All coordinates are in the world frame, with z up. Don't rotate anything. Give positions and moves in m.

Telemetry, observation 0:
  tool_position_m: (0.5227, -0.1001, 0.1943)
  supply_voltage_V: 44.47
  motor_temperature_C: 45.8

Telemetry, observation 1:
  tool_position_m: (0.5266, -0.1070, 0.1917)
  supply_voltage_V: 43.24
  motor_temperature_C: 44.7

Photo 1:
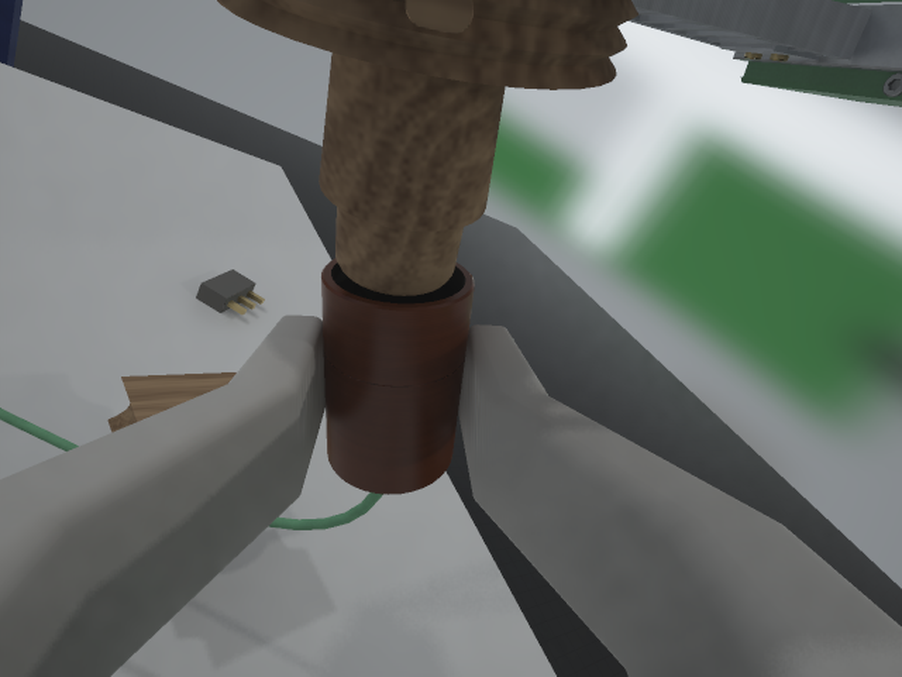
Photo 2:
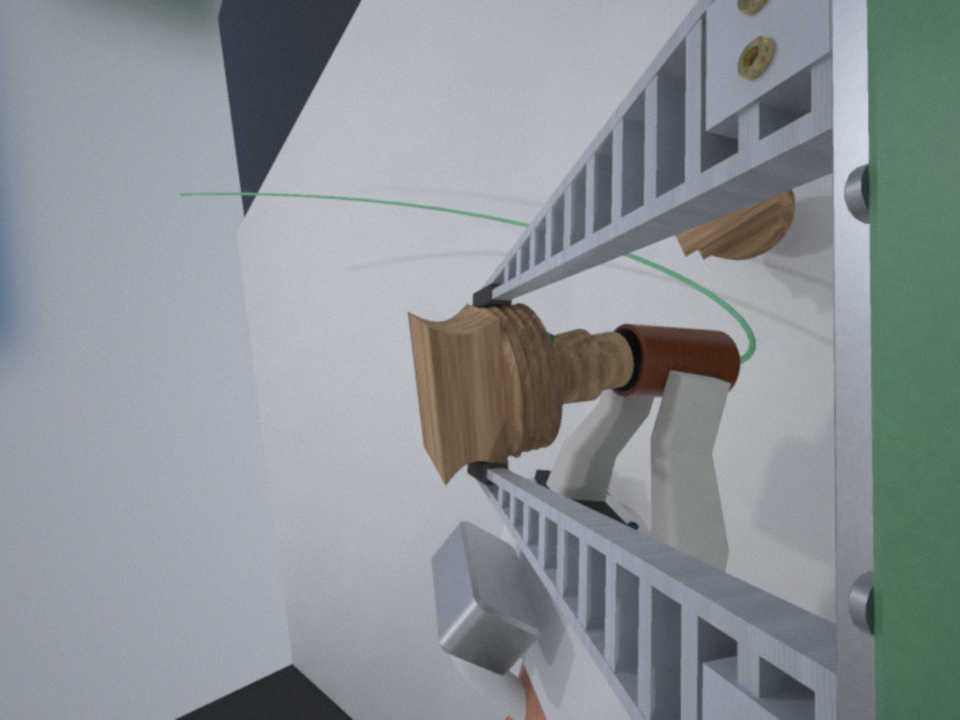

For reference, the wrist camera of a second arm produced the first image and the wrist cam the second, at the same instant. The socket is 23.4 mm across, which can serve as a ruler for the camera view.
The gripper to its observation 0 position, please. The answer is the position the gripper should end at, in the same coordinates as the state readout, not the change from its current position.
(0.5227, -0.1001, 0.1943)

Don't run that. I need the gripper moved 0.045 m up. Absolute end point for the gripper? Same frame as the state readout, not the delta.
(0.5266, -0.1070, 0.2367)
